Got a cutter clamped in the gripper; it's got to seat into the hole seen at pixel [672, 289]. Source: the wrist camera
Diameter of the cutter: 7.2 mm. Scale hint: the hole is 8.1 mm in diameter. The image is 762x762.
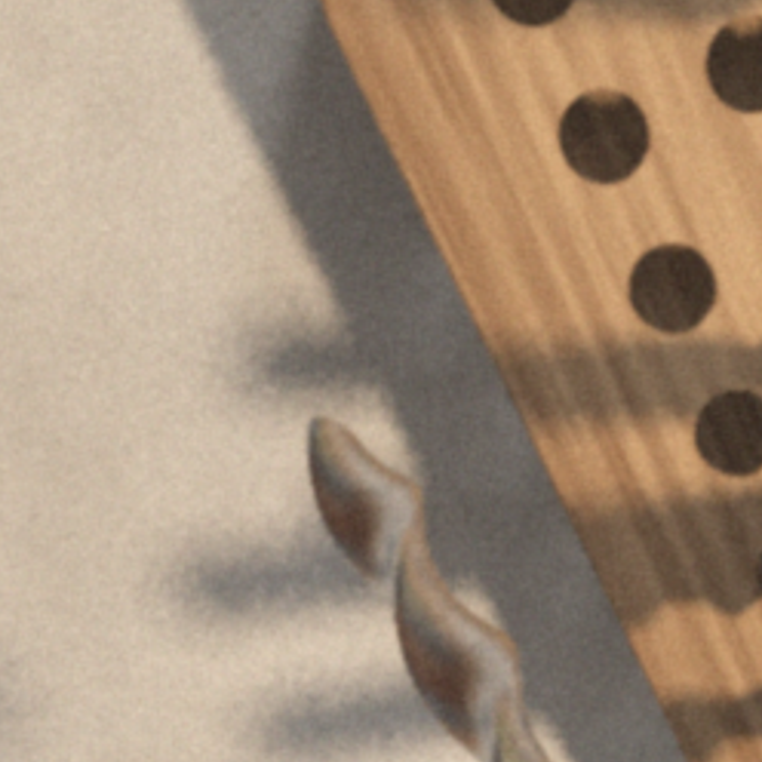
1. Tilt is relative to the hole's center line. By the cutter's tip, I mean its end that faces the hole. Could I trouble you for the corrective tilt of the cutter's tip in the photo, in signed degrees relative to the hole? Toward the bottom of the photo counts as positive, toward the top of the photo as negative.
+23.8°

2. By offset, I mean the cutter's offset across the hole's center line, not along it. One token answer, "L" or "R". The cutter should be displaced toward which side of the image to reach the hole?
R

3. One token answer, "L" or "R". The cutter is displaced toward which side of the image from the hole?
L

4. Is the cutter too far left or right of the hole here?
left

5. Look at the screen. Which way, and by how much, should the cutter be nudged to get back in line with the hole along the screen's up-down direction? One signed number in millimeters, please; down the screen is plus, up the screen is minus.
-6 mm

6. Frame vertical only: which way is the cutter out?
Toward the bottom

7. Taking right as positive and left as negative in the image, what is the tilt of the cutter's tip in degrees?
-21.5°

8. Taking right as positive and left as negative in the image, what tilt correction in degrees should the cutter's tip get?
21.5°
